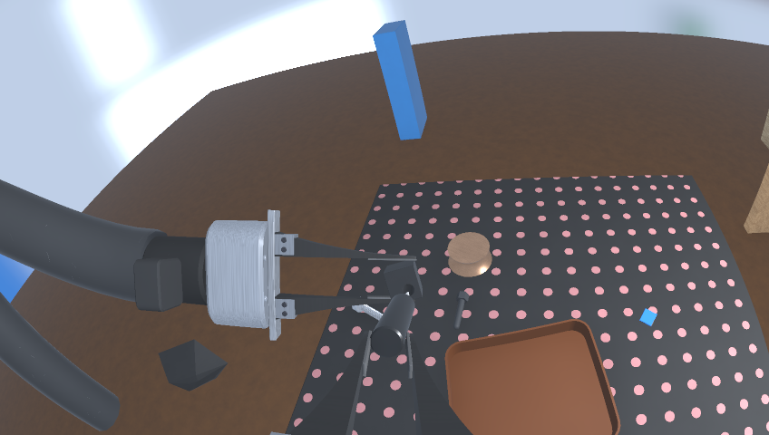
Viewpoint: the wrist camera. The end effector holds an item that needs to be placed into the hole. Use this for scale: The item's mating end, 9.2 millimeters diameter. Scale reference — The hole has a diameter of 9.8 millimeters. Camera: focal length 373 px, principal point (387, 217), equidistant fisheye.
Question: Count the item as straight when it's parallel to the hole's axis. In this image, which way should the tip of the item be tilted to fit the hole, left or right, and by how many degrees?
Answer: Left, 4 degrees
